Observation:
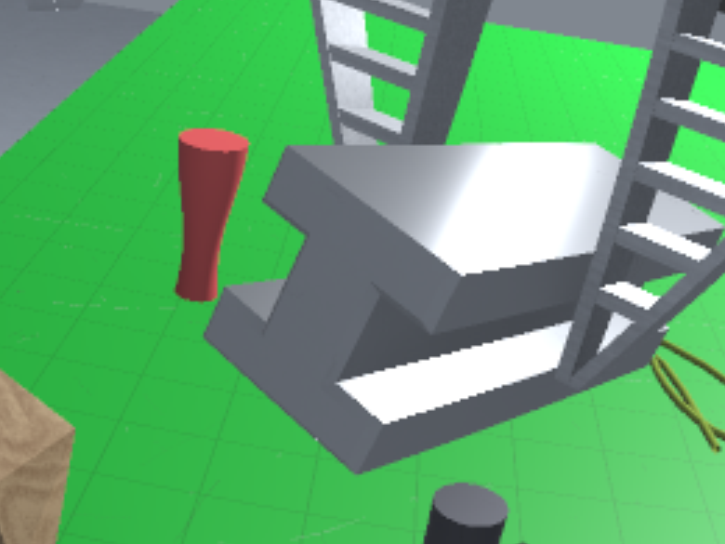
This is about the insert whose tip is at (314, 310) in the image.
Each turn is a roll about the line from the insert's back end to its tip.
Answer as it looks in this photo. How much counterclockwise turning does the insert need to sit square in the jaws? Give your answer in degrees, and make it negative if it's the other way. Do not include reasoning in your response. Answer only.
10
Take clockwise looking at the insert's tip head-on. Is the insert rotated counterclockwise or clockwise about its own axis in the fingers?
clockwise
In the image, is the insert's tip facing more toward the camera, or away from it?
toward
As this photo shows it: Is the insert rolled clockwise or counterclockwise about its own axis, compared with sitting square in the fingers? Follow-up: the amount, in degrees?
clockwise, 10 degrees
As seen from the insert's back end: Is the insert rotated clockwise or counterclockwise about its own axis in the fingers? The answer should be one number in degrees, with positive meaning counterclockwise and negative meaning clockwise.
10
